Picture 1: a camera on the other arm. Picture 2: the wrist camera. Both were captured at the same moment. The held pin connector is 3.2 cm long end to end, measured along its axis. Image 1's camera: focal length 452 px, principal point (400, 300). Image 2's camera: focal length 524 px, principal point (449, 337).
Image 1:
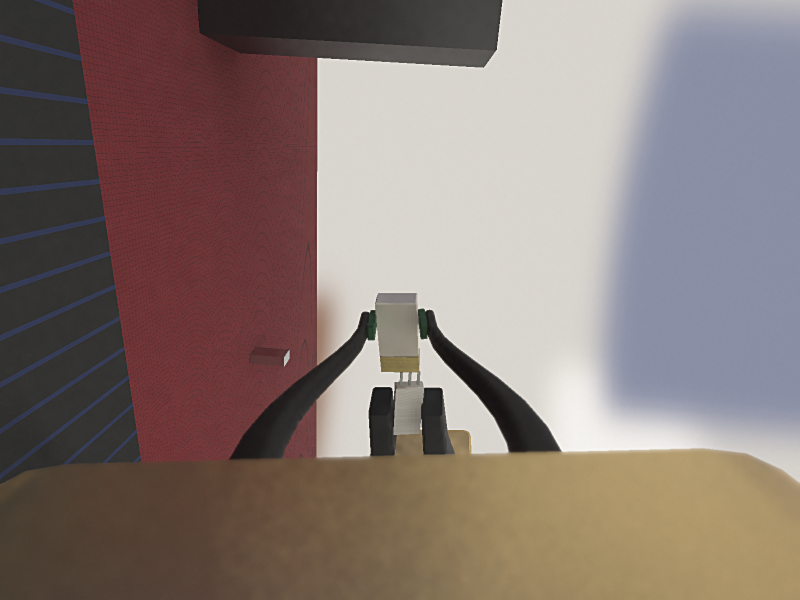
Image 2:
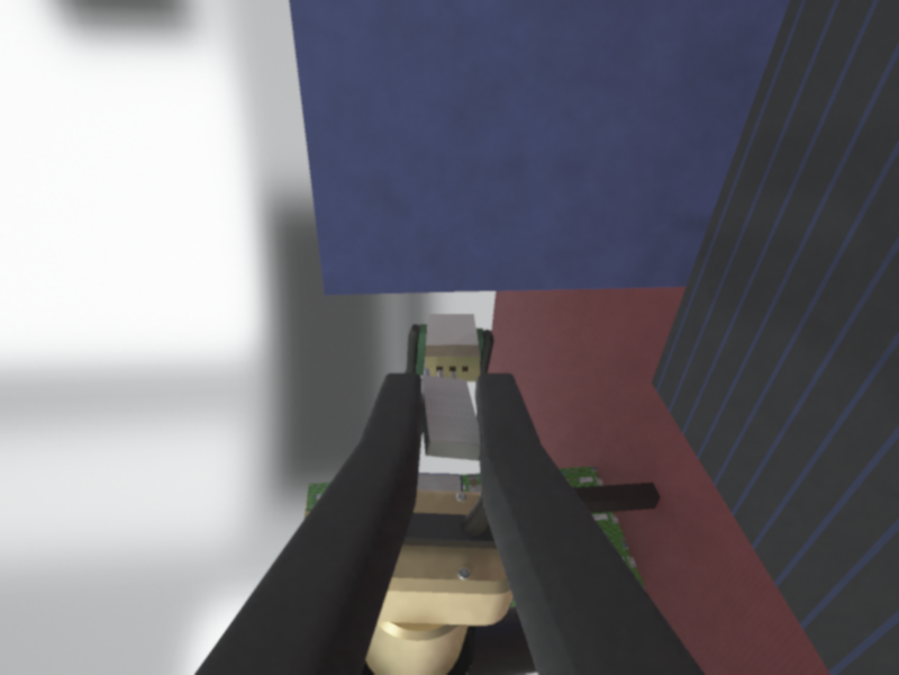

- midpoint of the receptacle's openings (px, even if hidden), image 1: (400, 365)
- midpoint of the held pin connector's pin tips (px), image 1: (410, 371)
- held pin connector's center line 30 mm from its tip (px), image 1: (406, 427)
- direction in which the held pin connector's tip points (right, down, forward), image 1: [0.05, -0.87, -0.49]
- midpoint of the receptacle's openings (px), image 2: (452, 369)
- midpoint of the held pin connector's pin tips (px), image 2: (439, 371)
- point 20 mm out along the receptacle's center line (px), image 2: (454, 409)
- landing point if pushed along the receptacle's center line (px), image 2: (439, 363)
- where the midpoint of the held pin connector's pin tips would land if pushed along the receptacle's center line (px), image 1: (409, 363)
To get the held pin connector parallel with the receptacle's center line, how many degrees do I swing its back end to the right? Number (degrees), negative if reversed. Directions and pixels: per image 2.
-6
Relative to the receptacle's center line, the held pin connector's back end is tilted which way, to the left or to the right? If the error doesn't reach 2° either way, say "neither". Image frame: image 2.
right
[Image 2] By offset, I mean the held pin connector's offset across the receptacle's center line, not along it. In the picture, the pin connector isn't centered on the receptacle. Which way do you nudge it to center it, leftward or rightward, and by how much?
Rightward, 3 mm
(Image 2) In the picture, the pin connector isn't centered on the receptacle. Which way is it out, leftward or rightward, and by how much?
Leftward, 3 mm
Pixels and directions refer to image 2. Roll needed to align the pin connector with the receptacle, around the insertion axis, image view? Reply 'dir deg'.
ccw 12
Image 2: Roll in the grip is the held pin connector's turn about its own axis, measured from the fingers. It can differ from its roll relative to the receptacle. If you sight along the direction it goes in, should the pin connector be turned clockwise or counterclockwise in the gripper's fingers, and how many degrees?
Counterclockwise, 12 degrees
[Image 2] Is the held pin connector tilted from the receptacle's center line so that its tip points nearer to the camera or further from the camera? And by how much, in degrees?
nearer, 3°
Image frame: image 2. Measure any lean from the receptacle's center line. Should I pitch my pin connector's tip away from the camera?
Yes.
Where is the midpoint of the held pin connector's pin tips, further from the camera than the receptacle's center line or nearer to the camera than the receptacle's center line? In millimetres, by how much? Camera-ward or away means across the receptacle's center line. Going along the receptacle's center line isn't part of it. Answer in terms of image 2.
nearer, 2 mm
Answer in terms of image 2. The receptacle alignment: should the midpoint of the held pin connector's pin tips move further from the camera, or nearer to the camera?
further
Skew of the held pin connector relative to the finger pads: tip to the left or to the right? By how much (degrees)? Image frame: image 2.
left, 6°
